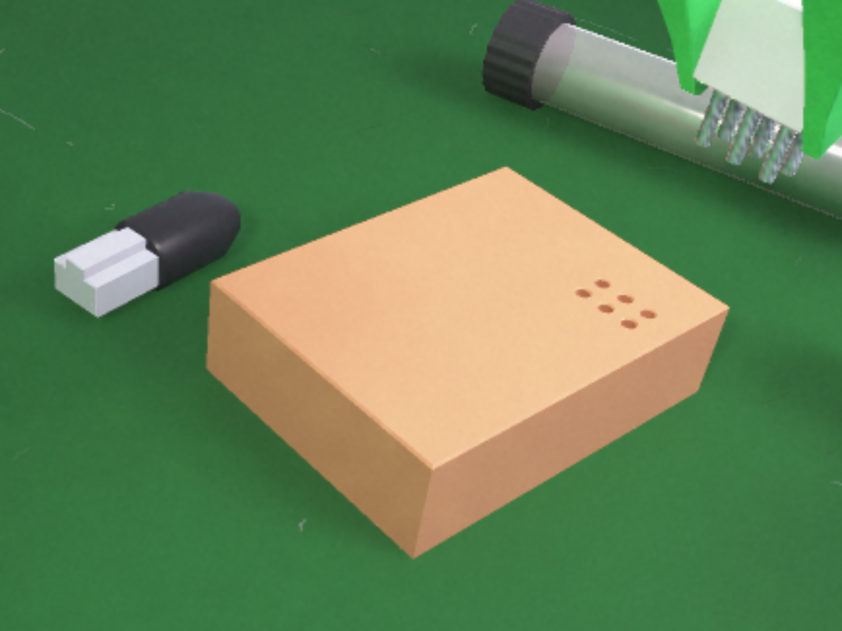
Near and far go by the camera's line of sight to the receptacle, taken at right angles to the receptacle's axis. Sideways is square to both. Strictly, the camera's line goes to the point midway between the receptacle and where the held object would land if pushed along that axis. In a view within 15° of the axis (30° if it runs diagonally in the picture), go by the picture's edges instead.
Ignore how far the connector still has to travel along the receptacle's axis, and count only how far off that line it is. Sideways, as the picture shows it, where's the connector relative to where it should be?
Too far right
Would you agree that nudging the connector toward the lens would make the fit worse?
Yes
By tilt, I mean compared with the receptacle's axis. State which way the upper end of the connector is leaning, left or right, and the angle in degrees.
Right, 3 degrees
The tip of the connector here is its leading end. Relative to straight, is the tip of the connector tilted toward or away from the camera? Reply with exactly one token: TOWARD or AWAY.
TOWARD
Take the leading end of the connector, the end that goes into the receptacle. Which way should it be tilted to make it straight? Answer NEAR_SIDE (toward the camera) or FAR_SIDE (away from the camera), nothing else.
FAR_SIDE
